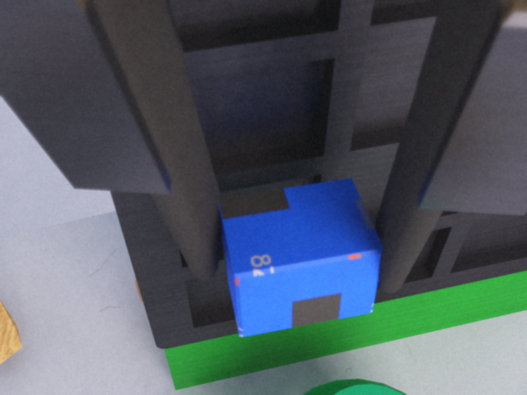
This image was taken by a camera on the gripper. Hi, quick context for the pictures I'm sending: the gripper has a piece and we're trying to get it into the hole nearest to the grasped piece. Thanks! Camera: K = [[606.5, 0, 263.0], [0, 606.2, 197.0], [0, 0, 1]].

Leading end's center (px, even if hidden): [284, 219]
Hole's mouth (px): [248, 223]
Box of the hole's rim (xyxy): [170, 174, 321, 267]
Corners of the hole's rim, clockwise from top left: [170, 201], [321, 174], [314, 241], [182, 267]
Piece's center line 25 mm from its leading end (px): [307, 291]
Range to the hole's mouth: 18.2 cm
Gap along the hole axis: 0.0093 m
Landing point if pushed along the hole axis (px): [276, 194]
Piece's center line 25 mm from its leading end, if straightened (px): [310, 296]
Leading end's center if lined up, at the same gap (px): [255, 248]
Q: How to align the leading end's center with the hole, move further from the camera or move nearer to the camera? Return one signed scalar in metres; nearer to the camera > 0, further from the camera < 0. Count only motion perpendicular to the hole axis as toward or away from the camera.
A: -0.0094
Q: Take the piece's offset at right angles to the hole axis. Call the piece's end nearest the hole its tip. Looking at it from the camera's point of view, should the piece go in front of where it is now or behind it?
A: behind
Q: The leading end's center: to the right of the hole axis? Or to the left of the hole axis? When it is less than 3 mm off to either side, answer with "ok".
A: Right
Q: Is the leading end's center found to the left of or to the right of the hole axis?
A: Right
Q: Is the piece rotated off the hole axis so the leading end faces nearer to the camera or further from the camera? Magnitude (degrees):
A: Further, 6°
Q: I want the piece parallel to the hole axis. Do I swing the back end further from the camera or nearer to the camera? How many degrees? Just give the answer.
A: Further, 6°
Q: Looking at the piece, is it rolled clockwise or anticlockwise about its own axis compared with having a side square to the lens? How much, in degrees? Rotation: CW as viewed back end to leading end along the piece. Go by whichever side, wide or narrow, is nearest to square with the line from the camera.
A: Clockwise, 12°
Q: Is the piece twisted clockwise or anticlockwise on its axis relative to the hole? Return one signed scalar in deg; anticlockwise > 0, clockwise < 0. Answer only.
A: 0
